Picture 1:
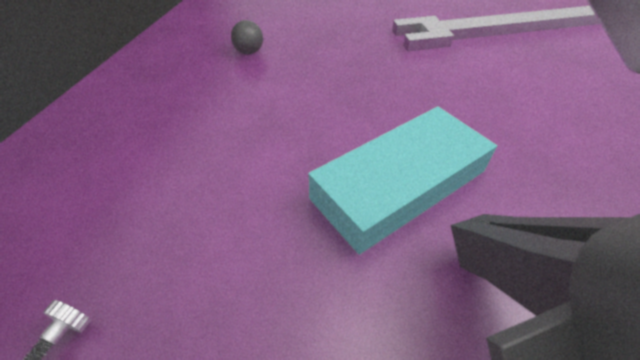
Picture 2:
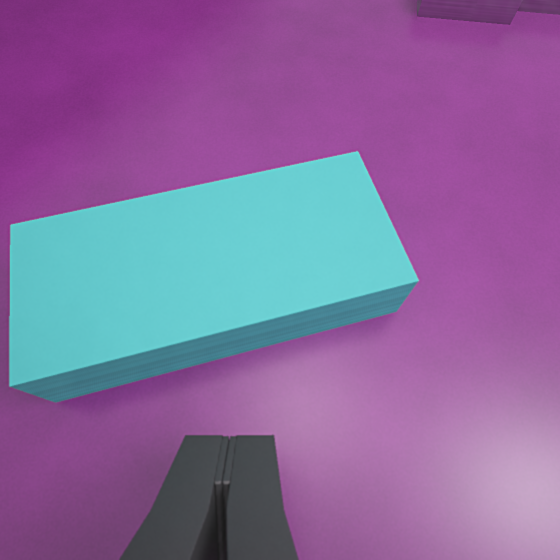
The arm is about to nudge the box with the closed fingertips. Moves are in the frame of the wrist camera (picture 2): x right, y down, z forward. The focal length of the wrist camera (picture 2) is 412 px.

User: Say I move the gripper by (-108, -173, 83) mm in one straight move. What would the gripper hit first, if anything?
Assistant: The box

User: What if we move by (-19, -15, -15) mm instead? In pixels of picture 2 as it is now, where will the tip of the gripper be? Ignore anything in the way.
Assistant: (135, 437)

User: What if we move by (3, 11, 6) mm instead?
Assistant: (243, 504)

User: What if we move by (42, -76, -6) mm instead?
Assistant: (405, 162)
